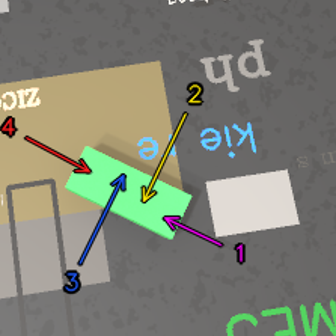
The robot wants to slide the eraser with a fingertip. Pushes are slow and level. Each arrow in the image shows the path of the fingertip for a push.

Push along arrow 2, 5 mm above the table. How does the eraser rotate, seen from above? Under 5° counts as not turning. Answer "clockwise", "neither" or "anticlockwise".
clockwise
